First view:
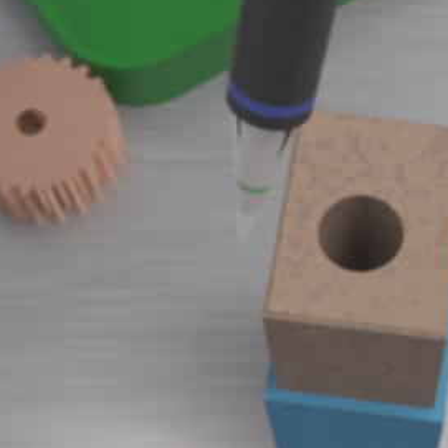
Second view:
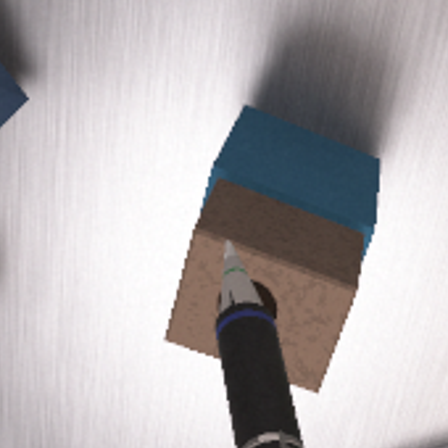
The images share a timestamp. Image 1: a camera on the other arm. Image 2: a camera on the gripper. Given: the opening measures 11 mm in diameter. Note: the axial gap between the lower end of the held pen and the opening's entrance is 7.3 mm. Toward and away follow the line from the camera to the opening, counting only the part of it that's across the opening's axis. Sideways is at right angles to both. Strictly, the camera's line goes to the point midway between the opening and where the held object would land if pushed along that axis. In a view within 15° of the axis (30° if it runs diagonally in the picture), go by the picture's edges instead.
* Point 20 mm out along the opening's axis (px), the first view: (360, 151)

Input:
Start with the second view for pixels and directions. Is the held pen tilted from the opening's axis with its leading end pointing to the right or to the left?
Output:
Left

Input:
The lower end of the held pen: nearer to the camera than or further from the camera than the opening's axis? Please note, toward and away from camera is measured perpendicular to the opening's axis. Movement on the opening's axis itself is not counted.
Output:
Nearer

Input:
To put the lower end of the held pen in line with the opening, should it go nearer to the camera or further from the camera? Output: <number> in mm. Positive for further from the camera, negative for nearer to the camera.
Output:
13.2
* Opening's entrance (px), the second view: (247, 307)
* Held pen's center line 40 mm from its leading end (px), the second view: (262, 414)
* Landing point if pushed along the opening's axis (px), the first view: (248, 263)

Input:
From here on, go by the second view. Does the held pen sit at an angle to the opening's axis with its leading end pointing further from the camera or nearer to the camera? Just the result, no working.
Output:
Nearer

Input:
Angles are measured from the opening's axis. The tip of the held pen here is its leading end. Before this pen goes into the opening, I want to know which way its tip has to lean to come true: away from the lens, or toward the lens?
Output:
Away from the lens
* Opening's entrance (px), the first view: (360, 233)
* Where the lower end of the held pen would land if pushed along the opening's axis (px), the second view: (234, 227)
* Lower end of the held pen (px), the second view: (228, 242)
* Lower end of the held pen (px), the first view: (242, 237)
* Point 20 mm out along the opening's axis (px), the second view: (231, 358)

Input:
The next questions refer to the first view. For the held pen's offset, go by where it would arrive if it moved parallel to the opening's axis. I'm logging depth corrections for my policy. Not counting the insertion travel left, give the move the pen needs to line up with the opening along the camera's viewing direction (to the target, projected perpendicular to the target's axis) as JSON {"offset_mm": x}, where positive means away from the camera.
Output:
{"offset_mm": 2.6}
